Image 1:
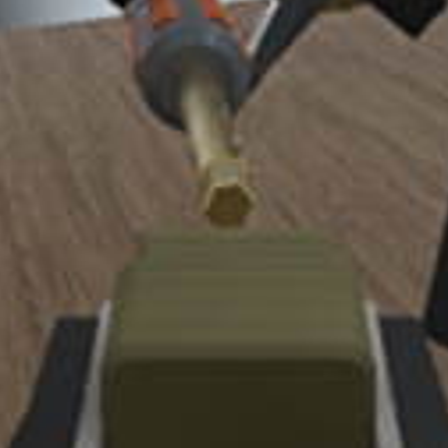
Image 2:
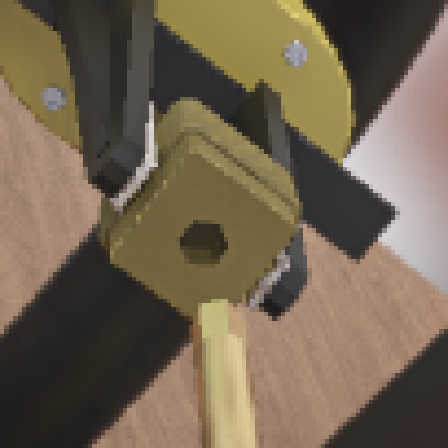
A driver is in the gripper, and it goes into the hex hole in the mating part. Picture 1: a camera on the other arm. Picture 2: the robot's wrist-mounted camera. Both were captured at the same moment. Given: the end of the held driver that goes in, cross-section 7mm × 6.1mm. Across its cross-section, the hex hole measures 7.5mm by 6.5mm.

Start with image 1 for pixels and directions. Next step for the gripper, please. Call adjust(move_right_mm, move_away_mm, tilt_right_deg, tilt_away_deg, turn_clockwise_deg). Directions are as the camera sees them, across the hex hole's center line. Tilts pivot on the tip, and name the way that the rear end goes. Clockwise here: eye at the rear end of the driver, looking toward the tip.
adjust(1.0, -0.8, 5, -7, 22)
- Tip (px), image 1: (229,205)
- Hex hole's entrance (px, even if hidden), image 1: (238,317)
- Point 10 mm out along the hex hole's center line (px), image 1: (238,273)
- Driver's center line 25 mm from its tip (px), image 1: (215,152)
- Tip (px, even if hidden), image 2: (217,320)
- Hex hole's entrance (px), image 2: (203,243)
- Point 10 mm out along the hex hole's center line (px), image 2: (207,264)
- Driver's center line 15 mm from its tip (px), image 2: (223,378)
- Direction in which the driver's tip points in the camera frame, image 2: [-0.09, -0.58, 0.81]
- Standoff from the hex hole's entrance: 30 mm
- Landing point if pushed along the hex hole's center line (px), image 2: (206,252)
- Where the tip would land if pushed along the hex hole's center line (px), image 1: (228,324)
